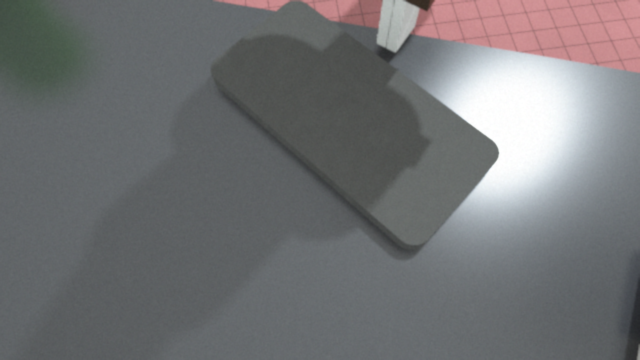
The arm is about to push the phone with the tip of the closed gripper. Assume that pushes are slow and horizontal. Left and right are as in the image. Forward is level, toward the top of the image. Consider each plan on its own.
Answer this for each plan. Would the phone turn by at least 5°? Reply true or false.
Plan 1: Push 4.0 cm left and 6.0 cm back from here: true
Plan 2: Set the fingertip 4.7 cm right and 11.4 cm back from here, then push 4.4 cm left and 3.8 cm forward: false
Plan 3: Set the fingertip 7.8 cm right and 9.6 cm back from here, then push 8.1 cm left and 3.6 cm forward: false
